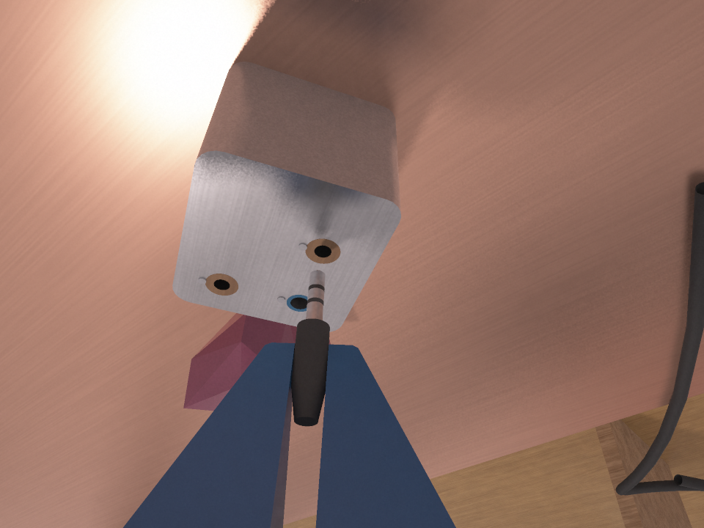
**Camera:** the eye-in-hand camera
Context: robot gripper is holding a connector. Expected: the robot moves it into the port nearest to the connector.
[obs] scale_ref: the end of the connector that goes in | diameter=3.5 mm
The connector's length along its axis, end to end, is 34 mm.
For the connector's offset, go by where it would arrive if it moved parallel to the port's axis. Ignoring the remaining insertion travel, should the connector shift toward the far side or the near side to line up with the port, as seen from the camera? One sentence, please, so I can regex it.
It should shift toward the near side.
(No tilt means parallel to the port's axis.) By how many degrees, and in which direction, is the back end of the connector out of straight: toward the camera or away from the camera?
6°, away from the camera
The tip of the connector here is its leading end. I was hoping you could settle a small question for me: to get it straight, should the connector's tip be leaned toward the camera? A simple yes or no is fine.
No
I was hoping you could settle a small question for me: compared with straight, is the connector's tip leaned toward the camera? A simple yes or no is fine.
Yes
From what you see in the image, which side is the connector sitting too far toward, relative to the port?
The left
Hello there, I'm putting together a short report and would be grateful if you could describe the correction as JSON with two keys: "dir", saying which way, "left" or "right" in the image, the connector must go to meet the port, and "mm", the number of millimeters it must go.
{"dir": "right", "mm": 1}
